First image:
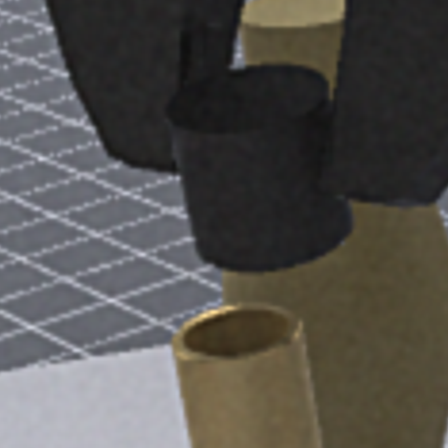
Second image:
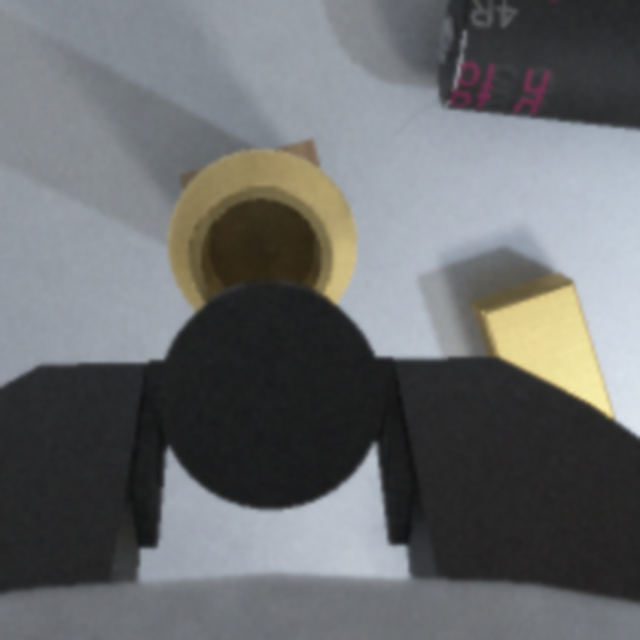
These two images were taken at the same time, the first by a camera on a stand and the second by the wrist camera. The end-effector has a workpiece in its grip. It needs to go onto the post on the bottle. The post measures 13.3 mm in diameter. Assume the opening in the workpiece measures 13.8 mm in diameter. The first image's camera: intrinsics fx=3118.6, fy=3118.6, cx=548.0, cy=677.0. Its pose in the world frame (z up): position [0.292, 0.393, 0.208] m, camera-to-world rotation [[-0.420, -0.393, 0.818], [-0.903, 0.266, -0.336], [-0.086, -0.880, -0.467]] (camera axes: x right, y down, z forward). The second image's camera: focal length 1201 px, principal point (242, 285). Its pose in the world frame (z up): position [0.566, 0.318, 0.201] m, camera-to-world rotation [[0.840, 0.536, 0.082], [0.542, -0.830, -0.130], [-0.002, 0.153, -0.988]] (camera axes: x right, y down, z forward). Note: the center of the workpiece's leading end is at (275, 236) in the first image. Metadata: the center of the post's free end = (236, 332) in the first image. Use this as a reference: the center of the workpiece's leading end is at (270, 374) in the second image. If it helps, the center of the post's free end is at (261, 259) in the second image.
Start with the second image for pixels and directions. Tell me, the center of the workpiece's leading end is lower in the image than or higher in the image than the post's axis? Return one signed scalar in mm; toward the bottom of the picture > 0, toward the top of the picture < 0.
9.4

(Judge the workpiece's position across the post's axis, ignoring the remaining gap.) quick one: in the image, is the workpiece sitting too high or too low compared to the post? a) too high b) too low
b

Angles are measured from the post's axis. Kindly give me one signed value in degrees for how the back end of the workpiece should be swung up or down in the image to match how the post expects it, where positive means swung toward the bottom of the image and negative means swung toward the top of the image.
+3°

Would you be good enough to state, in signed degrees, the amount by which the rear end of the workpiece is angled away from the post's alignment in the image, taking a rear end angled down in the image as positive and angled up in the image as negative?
-3°

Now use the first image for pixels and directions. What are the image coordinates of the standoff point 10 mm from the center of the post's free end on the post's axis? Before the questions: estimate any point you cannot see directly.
(220, 240)

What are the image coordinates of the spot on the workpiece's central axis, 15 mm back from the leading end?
(247, 100)

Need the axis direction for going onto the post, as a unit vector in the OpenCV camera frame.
[0.11, 0.84, 0.52]

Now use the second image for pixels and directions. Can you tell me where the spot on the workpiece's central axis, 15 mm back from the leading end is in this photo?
(270, 397)

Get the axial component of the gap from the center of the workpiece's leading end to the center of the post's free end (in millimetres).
6.2 mm

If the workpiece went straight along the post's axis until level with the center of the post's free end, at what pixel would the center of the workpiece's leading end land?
(269, 363)

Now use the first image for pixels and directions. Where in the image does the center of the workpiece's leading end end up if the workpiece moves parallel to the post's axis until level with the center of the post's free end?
(284, 292)
